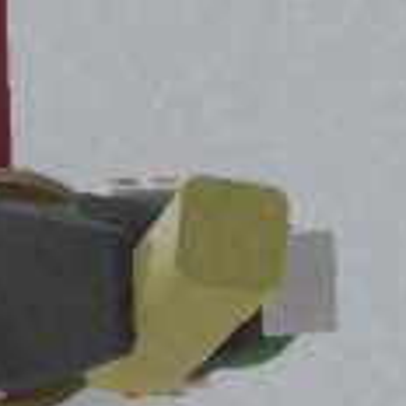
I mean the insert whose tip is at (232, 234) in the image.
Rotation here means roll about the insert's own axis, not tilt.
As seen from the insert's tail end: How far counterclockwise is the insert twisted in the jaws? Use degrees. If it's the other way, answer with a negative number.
11

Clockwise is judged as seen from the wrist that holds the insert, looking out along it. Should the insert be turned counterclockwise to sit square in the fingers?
no
